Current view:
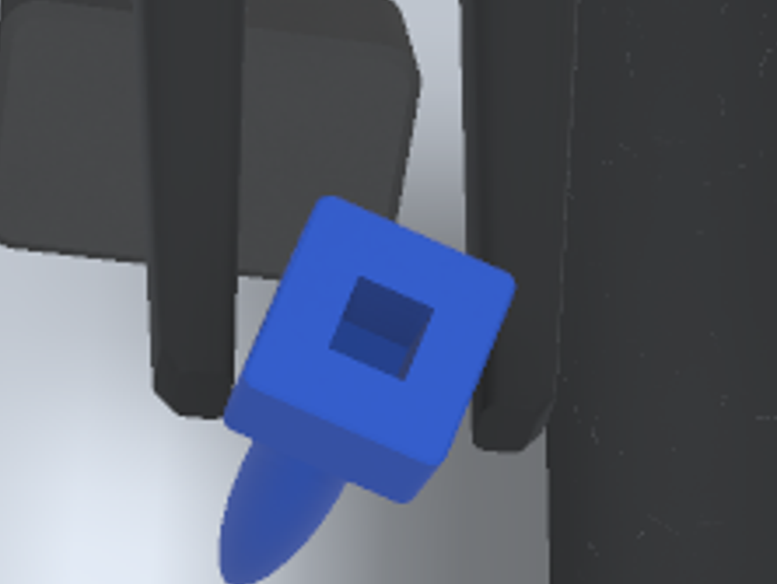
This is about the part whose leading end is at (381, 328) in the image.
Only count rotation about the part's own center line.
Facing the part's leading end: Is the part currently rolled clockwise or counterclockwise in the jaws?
clockwise
